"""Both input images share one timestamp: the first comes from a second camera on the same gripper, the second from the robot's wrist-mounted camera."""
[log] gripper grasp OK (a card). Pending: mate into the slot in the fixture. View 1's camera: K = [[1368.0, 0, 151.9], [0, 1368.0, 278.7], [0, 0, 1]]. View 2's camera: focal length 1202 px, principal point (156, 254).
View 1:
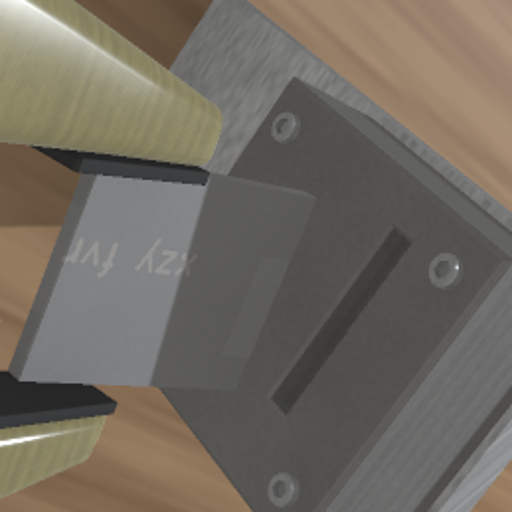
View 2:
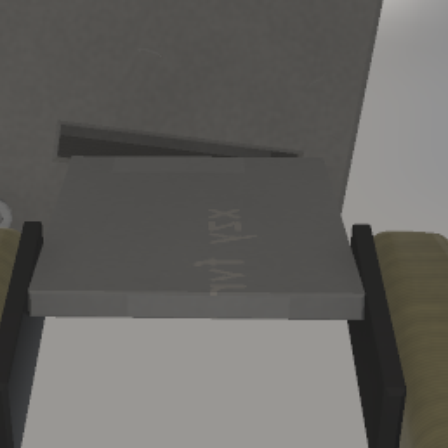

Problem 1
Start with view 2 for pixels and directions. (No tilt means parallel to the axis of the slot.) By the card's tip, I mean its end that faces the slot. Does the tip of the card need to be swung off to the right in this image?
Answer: No.

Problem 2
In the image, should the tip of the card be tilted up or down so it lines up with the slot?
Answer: down

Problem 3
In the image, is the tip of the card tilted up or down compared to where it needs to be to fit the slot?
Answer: up

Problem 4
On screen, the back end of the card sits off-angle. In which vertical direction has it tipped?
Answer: Down

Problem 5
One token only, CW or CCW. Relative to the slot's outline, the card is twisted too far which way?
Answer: CCW

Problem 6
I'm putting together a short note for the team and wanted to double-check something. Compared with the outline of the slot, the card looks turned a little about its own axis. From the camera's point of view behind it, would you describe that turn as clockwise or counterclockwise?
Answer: Counterclockwise

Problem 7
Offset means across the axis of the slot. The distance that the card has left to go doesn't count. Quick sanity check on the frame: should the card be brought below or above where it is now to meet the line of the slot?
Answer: Below

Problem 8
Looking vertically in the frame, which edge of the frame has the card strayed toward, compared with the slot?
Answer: The top edge

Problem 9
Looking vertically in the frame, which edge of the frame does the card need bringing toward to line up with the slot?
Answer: The bottom edge
